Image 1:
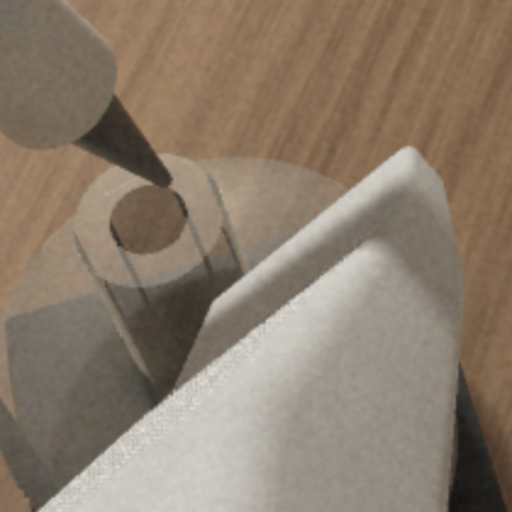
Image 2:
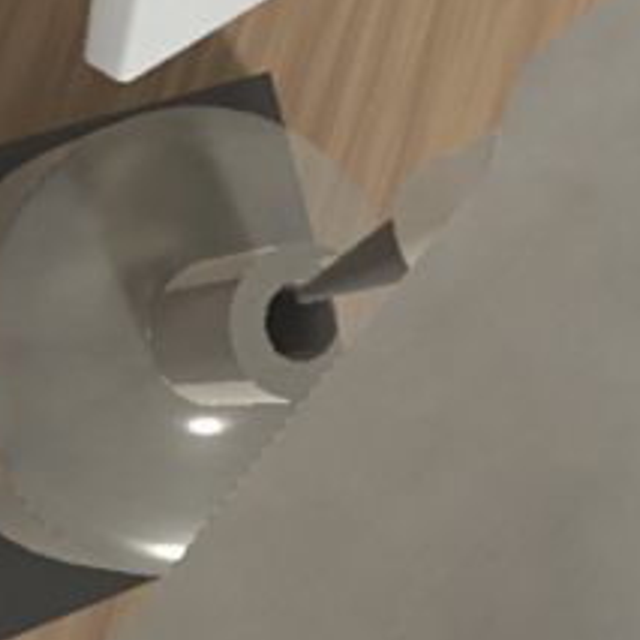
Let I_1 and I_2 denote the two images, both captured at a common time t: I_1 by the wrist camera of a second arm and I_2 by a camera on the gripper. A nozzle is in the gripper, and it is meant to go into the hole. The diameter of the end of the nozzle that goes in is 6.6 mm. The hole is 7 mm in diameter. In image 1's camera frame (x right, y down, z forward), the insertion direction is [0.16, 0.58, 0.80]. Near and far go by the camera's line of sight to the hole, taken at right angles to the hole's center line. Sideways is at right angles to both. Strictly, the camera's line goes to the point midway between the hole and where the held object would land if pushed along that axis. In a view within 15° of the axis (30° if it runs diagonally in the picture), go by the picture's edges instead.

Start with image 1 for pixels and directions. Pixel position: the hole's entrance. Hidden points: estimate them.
[148, 219]
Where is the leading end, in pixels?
[165, 180]
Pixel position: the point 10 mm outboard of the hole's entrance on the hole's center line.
[121, 160]
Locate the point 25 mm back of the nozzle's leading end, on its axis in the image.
[31, 65]
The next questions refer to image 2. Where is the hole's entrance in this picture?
[301, 320]
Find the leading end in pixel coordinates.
[302, 294]
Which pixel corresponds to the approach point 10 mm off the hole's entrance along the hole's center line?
[347, 314]
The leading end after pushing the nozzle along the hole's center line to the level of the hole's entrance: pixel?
[261, 301]
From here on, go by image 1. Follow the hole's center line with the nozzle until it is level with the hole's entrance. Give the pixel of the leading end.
[188, 234]
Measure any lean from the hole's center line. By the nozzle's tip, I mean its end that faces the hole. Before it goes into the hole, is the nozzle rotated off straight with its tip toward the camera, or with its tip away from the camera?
It's rotated with its tip away from the camera.
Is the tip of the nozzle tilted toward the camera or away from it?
away
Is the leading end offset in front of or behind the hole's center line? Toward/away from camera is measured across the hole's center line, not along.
in front
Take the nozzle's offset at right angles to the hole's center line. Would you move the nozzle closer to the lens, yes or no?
No
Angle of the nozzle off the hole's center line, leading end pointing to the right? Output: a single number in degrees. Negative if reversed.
+13
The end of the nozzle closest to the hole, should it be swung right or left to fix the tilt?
It should be swung left.
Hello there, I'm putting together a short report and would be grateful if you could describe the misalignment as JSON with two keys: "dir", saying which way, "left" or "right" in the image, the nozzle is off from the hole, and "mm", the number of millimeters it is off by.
{"dir": "right", "mm": 2.7}
